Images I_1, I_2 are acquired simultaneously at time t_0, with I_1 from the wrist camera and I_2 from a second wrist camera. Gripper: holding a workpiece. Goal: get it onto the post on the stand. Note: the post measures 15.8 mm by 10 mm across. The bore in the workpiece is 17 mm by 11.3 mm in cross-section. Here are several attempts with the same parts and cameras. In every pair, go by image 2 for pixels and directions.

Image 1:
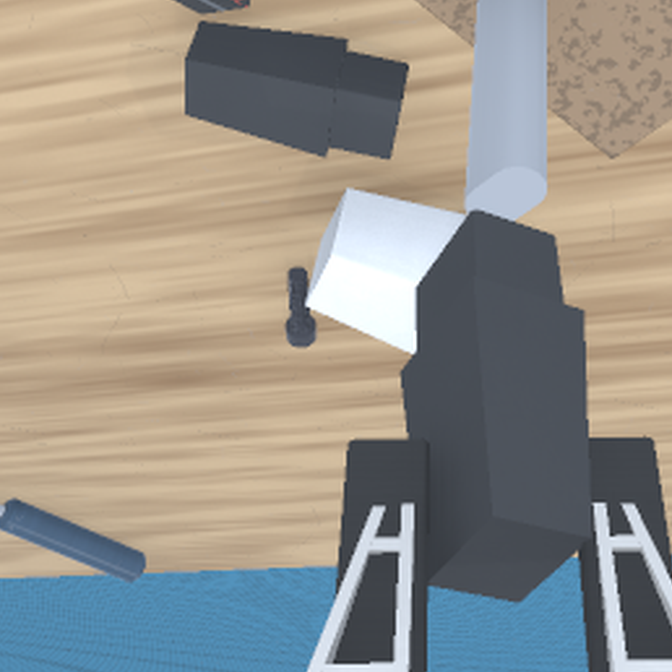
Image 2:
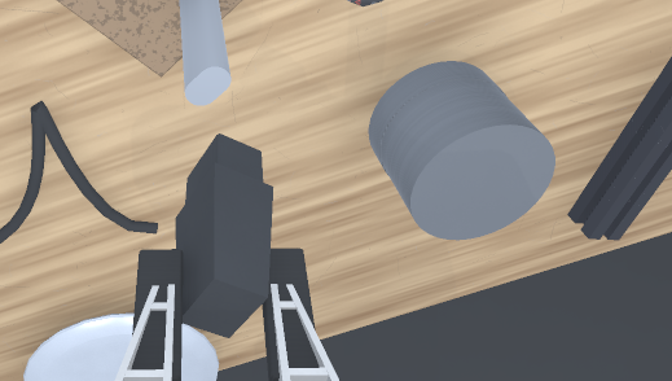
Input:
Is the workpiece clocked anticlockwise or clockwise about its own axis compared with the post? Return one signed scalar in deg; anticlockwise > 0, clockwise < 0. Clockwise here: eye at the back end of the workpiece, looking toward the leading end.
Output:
16.4
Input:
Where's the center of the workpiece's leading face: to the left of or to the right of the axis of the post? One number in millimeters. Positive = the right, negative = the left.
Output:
2
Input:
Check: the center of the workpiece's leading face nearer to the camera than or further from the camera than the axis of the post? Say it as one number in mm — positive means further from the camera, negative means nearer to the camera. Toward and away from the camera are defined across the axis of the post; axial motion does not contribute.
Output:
10
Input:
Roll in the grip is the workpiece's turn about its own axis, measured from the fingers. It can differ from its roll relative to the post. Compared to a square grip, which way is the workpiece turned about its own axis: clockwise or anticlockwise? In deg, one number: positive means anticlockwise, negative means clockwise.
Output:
-27.2
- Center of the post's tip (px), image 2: [207, 86]
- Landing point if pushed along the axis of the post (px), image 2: [217, 112]

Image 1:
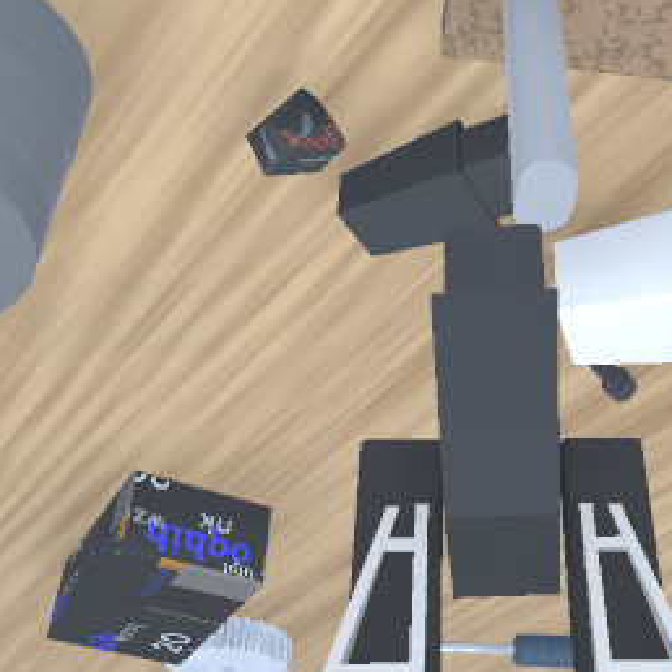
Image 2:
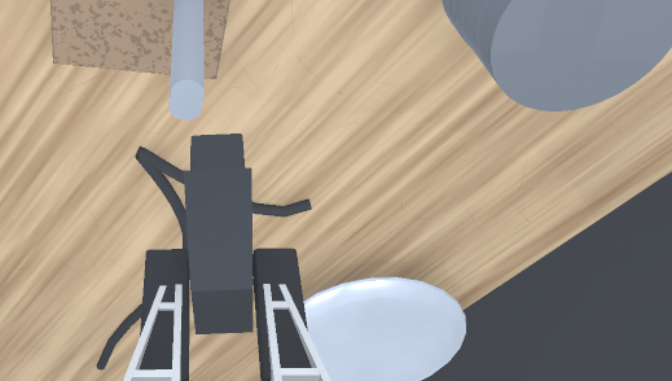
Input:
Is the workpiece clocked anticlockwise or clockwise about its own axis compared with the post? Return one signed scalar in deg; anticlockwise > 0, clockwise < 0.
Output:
10.2
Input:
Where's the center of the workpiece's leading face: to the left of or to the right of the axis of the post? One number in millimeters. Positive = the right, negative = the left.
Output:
9
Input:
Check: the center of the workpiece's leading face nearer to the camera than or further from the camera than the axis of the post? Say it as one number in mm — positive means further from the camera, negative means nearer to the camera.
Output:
4
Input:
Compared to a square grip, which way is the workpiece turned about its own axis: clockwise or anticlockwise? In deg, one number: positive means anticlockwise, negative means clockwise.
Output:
3.1
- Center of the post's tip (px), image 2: [186, 100]
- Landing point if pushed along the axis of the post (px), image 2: [216, 110]

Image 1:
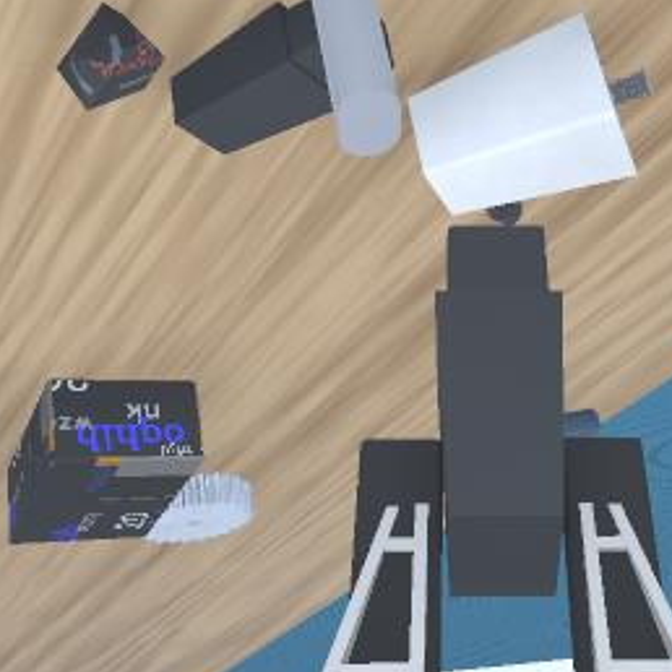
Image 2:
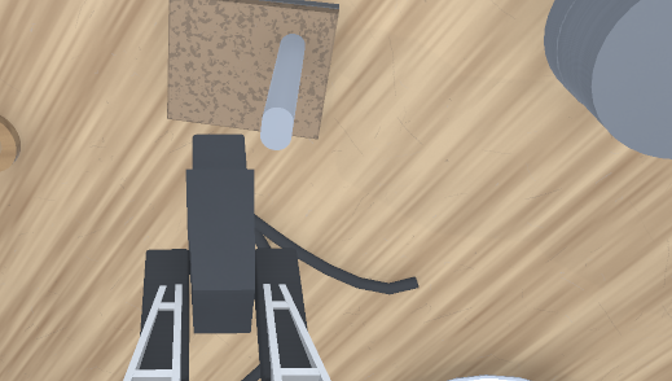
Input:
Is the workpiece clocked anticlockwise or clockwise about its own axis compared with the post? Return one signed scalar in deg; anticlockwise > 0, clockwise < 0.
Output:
1.4
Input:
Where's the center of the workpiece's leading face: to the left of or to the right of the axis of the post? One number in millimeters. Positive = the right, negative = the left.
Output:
-15
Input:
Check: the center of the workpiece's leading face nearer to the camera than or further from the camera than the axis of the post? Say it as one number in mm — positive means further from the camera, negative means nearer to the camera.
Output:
-2
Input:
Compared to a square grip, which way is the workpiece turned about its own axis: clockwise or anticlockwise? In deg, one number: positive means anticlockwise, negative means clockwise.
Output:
0.0
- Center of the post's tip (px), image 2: [276, 129]
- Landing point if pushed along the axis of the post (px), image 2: [233, 112]
